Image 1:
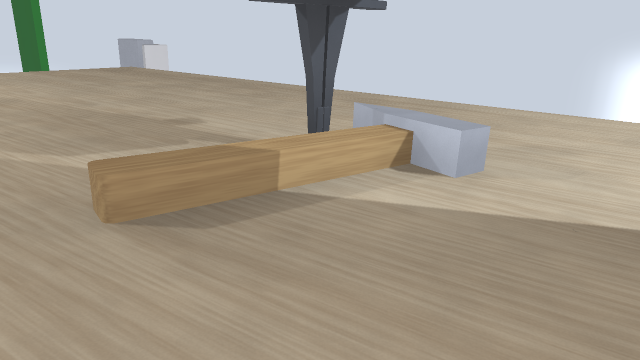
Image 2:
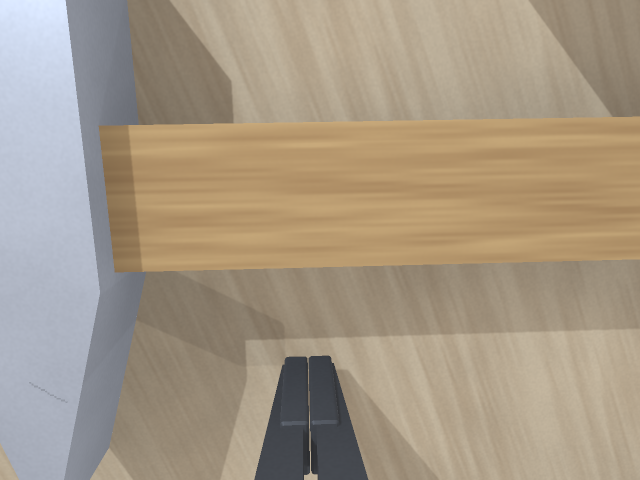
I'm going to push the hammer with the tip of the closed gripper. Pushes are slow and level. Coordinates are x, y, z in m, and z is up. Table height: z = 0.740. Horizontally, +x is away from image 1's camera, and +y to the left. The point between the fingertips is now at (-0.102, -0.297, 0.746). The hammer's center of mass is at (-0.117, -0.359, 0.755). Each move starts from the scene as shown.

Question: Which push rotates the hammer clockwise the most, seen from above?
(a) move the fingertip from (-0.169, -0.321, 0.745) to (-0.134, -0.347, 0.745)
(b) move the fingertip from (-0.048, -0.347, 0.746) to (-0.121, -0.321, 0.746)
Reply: (a)

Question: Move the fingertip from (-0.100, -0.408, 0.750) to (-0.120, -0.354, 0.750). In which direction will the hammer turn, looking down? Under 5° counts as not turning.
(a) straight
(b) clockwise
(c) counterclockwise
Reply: a

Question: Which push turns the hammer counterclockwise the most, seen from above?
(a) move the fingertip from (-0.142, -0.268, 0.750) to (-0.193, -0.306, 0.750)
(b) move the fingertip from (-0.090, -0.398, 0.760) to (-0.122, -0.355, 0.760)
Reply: (a)

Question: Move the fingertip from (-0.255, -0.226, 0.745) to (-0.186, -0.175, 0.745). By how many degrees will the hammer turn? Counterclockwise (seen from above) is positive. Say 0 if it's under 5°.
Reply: -20

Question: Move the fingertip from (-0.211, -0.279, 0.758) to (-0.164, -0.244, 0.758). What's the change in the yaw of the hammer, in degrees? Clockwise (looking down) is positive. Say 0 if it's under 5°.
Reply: 20

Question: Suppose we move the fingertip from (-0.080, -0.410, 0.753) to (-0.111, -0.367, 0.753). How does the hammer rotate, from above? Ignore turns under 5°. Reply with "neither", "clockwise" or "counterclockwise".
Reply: neither

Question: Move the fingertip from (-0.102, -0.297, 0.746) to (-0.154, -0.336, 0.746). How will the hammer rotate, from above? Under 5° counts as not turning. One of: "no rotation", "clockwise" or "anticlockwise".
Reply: anticlockwise

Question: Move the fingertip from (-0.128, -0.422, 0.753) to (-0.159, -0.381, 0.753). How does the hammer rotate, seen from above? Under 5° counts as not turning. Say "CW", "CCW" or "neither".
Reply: CW

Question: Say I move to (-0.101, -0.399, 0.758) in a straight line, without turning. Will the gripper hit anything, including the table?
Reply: Yes

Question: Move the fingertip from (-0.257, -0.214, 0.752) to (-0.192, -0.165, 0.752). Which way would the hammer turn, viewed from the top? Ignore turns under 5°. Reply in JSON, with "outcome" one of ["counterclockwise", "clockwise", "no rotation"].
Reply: {"outcome": "clockwise"}
